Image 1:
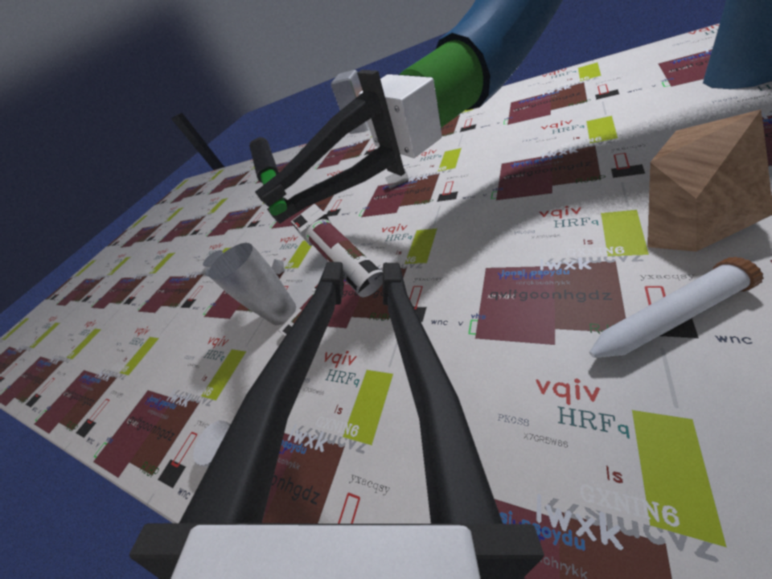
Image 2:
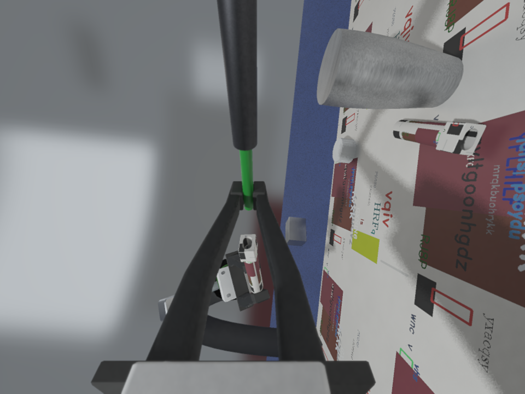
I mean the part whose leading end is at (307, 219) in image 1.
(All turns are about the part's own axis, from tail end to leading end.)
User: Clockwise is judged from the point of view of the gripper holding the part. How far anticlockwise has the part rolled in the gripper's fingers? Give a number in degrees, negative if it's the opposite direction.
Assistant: 20
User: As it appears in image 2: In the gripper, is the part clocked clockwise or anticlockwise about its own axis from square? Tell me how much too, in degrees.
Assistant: 20° clockwise
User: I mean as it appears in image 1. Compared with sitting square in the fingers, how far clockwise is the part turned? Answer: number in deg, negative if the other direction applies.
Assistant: -20
